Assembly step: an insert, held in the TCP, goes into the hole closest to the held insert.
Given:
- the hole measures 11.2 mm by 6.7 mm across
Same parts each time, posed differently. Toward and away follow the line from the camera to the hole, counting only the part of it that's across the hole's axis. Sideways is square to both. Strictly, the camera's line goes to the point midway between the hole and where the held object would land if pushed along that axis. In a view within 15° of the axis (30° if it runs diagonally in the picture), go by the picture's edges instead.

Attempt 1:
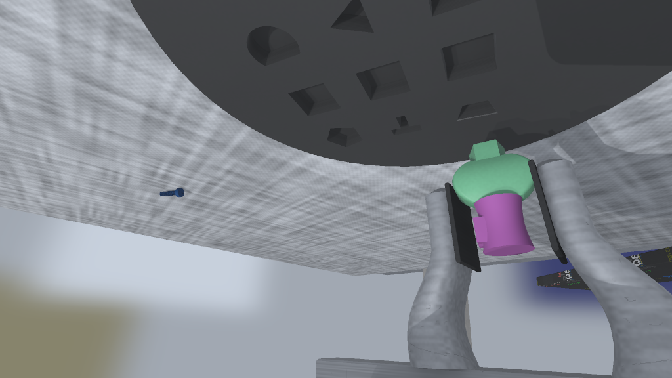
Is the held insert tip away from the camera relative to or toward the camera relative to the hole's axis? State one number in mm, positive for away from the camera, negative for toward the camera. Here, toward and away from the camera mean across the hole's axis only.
+2.9
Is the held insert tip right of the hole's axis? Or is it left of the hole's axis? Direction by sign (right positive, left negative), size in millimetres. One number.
+1.2
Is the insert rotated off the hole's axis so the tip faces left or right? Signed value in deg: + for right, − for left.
-4
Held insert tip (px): (485, 146)
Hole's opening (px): (476, 110)
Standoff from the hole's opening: 11.3 mm

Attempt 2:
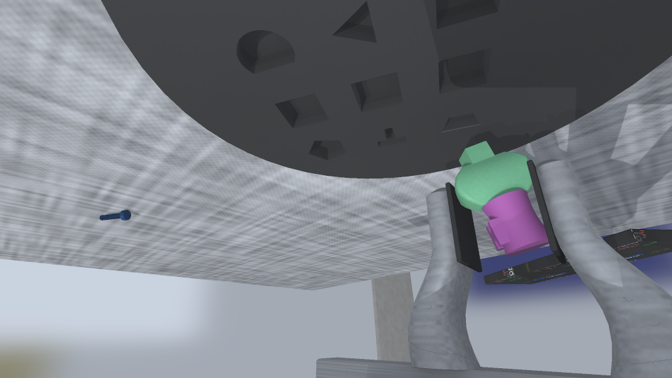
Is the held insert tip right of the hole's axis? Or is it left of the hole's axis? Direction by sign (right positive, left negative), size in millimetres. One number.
+1.9
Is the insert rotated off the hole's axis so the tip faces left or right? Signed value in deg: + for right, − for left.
-12
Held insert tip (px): (474, 149)
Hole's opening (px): (460, 122)
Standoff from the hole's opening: 10.4 mm

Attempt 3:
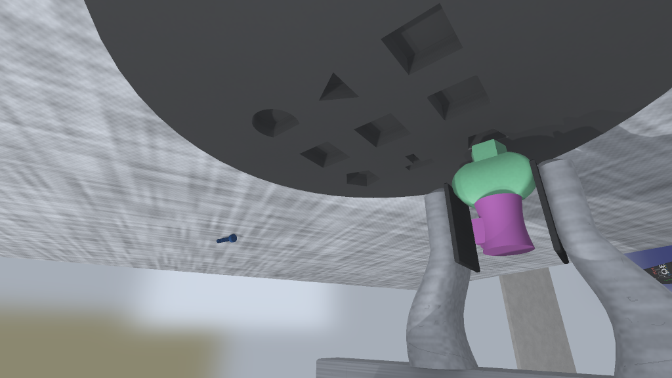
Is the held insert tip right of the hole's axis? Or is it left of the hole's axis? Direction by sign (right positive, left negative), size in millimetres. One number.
-0.2
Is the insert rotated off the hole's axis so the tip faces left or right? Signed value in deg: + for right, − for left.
0
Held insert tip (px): (485, 146)
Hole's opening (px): (484, 138)
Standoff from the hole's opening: 2.8 mm

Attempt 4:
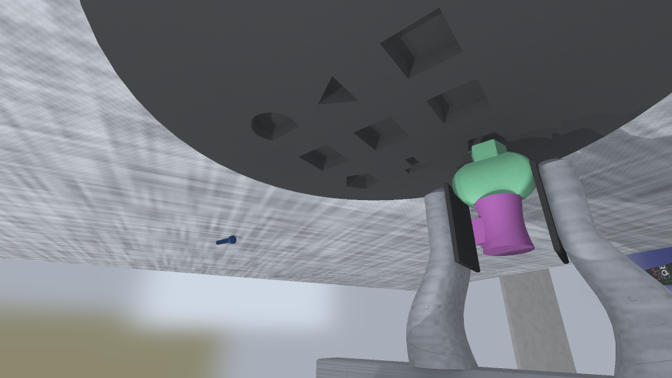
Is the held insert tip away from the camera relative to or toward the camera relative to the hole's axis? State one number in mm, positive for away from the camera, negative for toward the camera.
0.0
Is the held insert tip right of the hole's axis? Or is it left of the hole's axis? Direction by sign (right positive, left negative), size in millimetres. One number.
0.0
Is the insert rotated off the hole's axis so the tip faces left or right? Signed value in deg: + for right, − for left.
0
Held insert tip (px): (485, 146)
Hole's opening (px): (484, 141)
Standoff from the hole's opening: 1.6 mm
